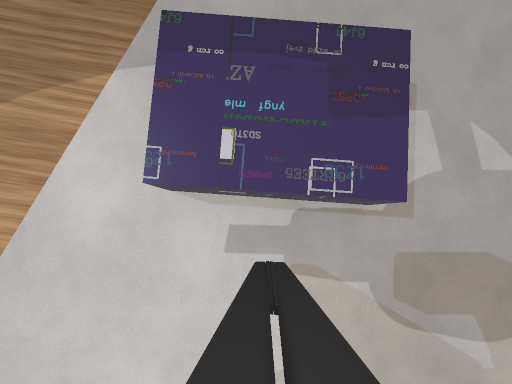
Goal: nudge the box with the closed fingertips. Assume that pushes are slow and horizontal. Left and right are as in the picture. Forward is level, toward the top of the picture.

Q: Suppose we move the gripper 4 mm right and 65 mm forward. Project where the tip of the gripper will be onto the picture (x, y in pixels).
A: (278, 113)

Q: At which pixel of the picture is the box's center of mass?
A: (277, 119)

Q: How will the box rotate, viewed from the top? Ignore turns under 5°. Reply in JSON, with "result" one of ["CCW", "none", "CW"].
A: {"result": "none"}
